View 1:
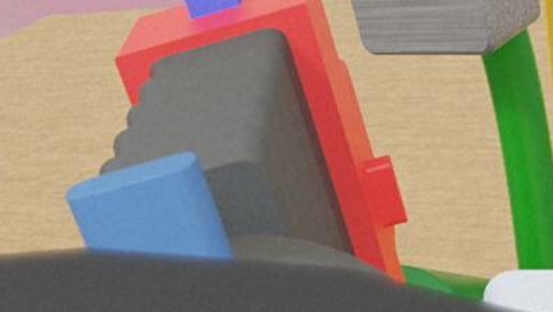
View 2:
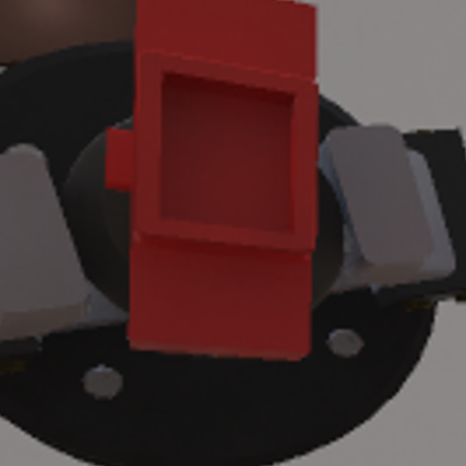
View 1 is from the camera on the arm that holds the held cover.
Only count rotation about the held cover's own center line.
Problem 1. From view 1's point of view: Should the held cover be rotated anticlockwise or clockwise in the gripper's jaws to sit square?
Clockwise
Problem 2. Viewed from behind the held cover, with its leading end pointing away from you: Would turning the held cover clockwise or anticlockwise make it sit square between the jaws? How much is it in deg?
16 degrees clockwise
